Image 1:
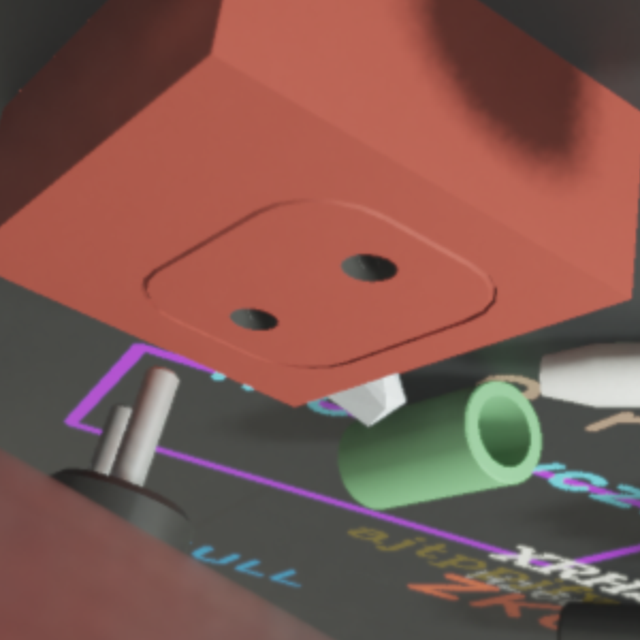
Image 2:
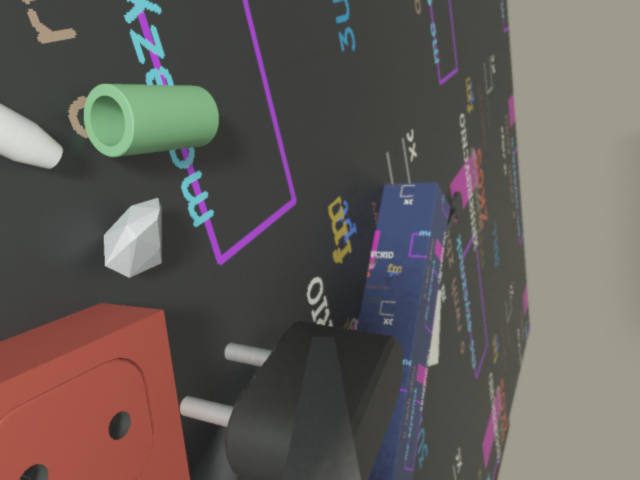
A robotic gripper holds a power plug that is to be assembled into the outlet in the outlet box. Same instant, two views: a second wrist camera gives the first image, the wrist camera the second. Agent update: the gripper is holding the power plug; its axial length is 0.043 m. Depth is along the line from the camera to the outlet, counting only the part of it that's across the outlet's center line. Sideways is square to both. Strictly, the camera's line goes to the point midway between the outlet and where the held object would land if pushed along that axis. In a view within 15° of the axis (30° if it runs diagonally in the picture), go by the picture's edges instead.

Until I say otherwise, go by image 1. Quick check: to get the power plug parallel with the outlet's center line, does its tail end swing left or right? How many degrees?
7° right

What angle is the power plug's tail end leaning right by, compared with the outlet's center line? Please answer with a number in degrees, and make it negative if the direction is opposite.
-7

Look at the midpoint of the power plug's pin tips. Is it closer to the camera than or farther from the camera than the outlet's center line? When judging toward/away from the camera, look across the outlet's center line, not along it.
farther

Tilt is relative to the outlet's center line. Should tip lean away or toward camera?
away

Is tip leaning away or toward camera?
toward

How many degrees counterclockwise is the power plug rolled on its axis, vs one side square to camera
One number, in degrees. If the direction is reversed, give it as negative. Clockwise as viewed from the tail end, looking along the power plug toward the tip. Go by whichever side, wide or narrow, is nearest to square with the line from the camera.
-9

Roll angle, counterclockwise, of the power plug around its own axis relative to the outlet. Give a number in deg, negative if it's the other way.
16
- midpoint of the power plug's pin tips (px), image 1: x=143, y=391
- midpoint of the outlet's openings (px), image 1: x=307, y=295
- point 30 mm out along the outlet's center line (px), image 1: x=262, y=560
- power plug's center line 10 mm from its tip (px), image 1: x=119, y=460
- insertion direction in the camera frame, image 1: [0.21, -0.93, 0.30]
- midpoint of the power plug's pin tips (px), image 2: x=207, y=376
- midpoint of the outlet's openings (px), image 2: x=80, y=451
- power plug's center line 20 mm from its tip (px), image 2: x=280, y=392
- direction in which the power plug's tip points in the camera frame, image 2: [-0.92, -0.08, 0.39]
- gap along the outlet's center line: 3.4 mm
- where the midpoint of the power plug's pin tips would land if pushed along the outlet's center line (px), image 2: x=197, y=374
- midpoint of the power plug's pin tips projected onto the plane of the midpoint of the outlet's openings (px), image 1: x=148, y=368
